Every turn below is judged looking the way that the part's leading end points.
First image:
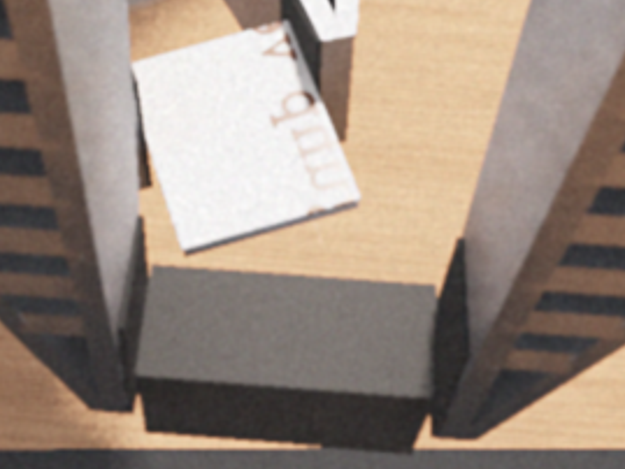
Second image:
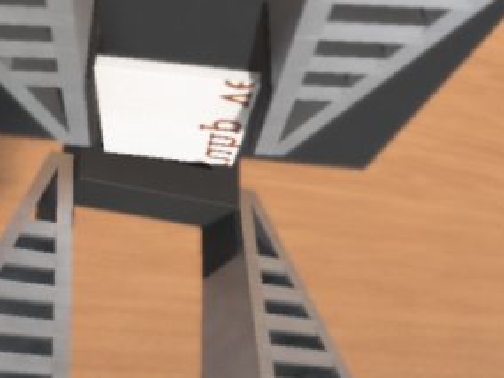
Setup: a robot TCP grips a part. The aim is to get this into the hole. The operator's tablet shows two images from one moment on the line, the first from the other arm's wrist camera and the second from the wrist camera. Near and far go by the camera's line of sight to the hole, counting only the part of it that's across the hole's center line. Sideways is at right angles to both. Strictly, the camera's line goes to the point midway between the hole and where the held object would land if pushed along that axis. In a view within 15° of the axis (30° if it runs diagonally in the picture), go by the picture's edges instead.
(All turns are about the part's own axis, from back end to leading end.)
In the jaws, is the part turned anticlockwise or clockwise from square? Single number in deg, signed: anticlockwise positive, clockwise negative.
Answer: -4
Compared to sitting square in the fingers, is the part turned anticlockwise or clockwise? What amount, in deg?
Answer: clockwise, 4°
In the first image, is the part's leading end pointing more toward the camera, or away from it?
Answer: toward
